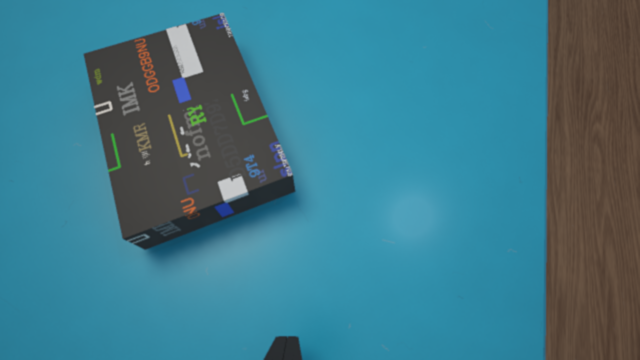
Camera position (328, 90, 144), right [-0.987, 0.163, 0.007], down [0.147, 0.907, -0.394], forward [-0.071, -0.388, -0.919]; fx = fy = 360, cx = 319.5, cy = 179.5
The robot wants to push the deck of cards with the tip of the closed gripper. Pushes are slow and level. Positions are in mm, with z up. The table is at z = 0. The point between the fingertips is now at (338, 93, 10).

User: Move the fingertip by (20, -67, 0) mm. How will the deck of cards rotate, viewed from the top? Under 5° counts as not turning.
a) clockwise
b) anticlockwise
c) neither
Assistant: c

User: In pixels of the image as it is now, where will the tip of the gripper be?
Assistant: (216, 178)
